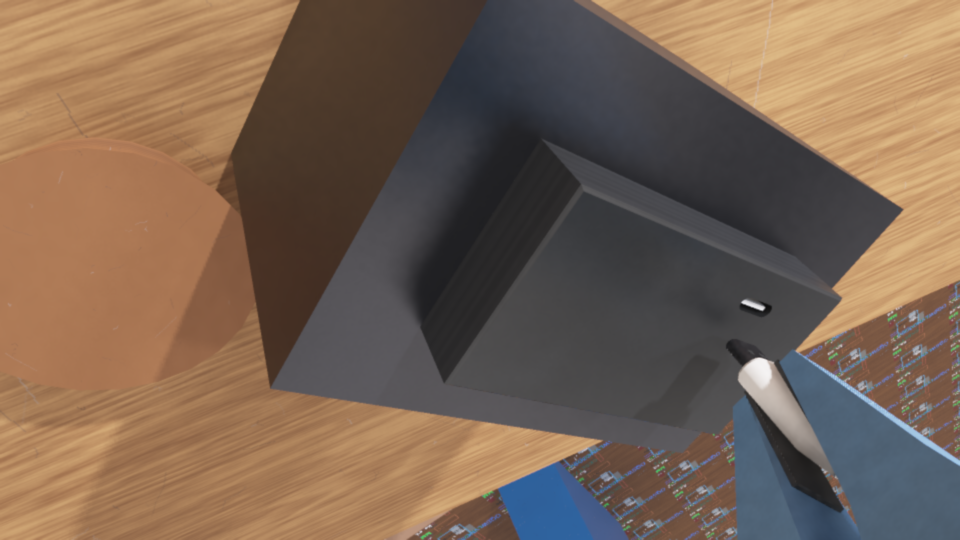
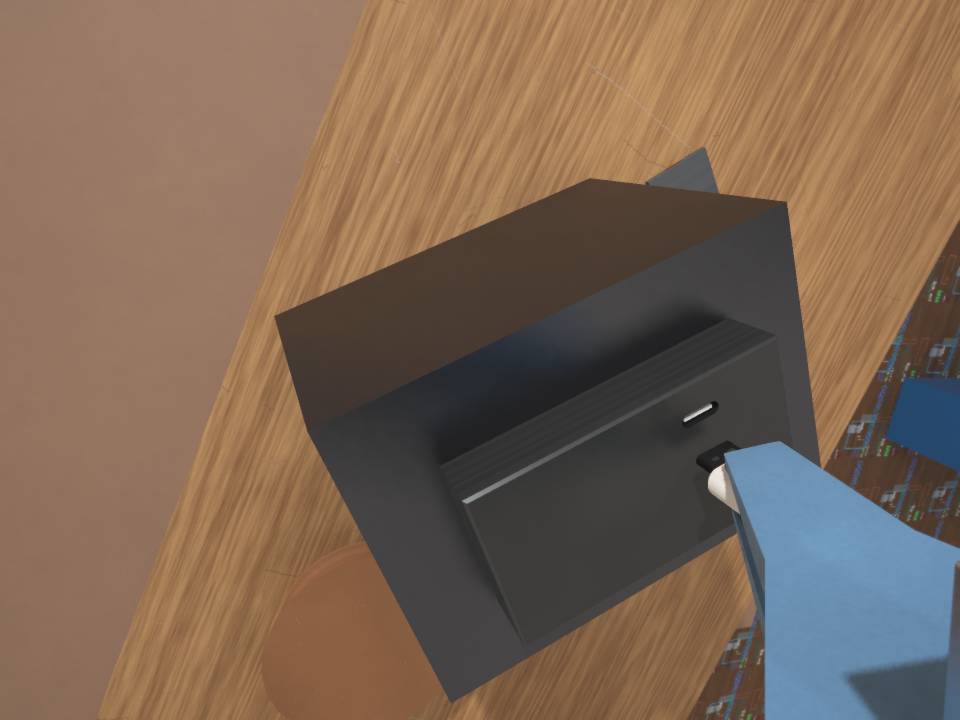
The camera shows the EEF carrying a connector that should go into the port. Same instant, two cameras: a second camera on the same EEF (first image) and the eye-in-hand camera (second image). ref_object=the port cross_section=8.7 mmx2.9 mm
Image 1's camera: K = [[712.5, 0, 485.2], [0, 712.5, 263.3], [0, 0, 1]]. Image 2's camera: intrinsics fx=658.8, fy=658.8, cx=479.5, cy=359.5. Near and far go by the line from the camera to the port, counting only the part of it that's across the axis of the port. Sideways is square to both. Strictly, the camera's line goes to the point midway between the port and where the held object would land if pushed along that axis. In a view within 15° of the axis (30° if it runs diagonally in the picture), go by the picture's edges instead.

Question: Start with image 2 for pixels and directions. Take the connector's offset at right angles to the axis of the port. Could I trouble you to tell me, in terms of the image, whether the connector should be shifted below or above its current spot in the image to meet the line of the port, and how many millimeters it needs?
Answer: Above, 5.0 mm
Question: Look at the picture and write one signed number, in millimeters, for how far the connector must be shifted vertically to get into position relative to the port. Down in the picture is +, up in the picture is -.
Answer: -5.0 mm
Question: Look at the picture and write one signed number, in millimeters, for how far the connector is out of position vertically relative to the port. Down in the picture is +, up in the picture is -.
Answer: +5.0 mm
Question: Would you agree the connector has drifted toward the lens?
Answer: No
